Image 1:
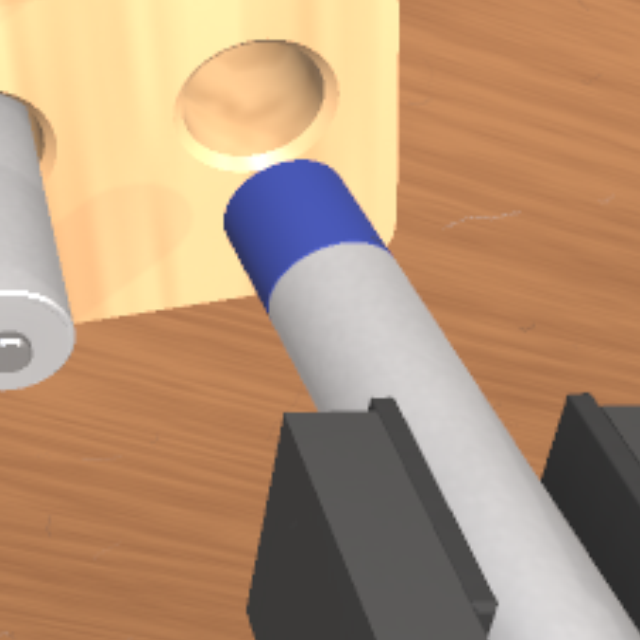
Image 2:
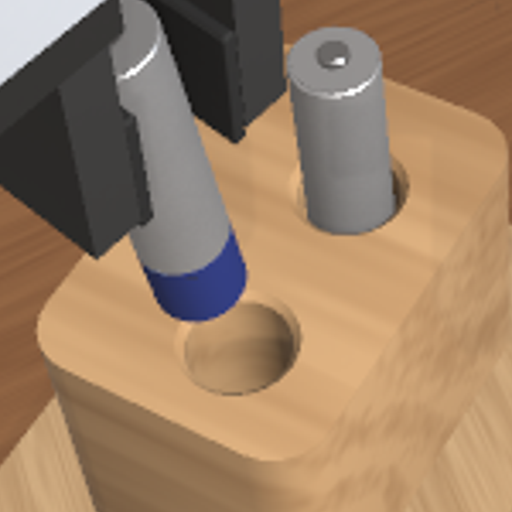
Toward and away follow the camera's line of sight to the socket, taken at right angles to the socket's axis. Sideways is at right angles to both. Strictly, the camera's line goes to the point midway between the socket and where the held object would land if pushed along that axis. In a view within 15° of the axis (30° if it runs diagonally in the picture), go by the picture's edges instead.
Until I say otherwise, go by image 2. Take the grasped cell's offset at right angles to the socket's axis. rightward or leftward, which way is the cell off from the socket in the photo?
leftward

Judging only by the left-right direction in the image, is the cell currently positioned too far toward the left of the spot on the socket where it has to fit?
Yes

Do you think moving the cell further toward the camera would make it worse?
No

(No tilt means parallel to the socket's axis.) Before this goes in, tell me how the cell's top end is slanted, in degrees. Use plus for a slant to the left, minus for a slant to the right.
+5°

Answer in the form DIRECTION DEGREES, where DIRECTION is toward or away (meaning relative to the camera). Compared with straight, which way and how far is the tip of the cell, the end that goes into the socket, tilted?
away 4

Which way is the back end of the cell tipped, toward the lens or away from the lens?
Toward the lens

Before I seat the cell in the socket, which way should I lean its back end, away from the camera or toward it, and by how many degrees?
Away from the camera, by 4 degrees.
